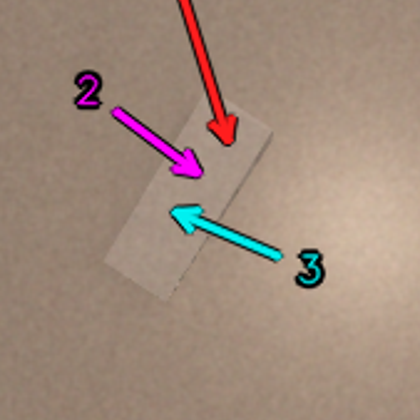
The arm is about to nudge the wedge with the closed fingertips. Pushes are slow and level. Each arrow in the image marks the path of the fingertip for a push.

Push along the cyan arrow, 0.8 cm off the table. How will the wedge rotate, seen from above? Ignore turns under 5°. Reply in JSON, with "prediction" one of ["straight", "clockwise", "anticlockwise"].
{"prediction": "clockwise"}

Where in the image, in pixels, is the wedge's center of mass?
(202, 175)

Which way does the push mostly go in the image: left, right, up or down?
left

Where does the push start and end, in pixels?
From (277, 255) to (176, 212)
